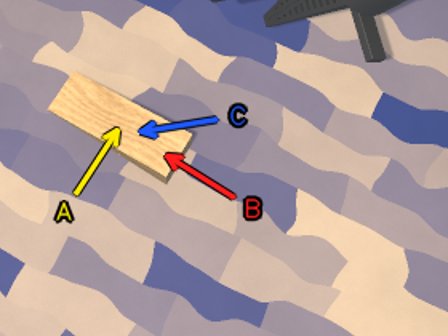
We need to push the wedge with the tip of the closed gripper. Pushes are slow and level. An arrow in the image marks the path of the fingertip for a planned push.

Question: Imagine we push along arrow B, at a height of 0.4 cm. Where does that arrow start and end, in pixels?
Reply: From [233, 196] to [167, 155]

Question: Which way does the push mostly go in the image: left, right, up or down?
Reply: left

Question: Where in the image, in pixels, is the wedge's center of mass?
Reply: [135, 134]

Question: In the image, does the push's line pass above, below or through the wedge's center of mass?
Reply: Through it

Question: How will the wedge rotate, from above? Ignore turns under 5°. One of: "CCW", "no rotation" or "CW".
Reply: no rotation
